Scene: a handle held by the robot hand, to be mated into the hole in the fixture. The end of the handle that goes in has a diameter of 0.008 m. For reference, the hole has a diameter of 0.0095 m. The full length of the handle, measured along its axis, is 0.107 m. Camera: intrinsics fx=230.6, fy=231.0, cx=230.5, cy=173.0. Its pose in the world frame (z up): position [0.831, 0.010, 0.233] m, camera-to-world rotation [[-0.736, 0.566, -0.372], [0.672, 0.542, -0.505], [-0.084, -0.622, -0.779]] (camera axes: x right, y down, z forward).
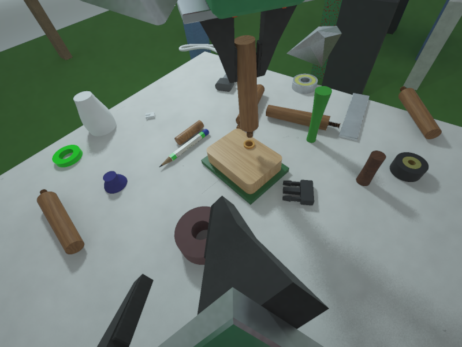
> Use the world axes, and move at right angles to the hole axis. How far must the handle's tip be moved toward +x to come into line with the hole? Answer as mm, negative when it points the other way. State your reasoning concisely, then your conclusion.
Move to the right ≈ -1.3 mm, along [-0.72, 0.70, 0.00]
Move further from the camera ≈ 4.6 mm, along [-0.70, -0.72, 0.00]
x: -1.3 × -0.72 + 4.6 × -0.7 = -2.3 mm
Answer: -2.3
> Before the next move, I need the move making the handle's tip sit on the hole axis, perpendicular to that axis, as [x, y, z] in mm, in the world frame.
[-2.3, -4.2, 0.0]
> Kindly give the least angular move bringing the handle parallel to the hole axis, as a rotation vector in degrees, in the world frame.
[-1, -1, 0]
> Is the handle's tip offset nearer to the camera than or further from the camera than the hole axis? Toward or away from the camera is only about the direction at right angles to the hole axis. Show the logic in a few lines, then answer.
Bottom at [250, 135], hole at [249, 143]
Gap along the axis ≈ 16.7 mm
Pushed straight in, it lands at [250, 145]
Its miss has a component of 2.6 px nearer to the camera
Scale that way ≈ 0.57 px/mm
Offset = 2.6 / 0.57 = 4.6 mm
Answer: nearer
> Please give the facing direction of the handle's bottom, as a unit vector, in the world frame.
[-0.02, 0.01, -1.00]
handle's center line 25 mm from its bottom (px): [249, 119]
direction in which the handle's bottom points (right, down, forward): [0.11, 0.62, 0.78]
